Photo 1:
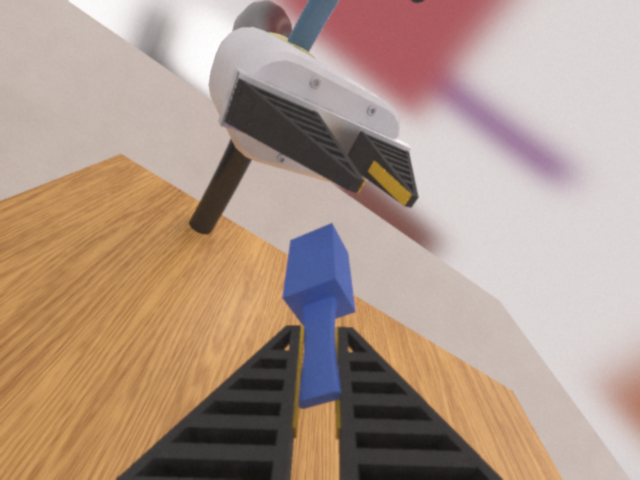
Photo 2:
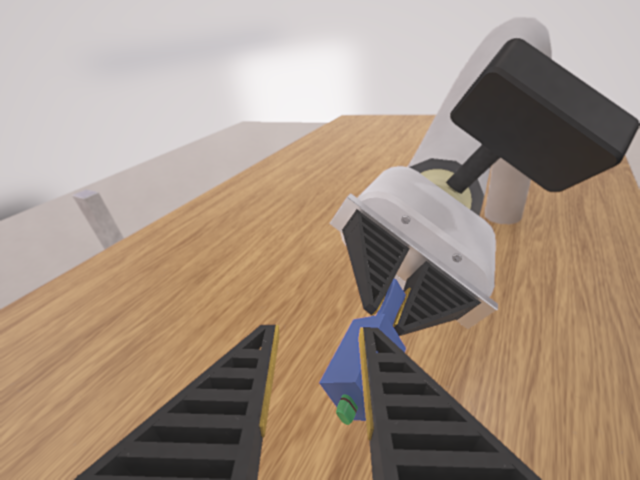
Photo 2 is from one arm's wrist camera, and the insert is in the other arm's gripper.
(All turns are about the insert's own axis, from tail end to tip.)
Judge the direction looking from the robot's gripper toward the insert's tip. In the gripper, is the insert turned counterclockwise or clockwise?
counterclockwise
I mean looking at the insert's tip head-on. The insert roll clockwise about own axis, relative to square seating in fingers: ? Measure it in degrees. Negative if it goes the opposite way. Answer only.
27
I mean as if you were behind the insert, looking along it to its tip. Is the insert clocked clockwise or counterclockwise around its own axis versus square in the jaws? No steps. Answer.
counterclockwise
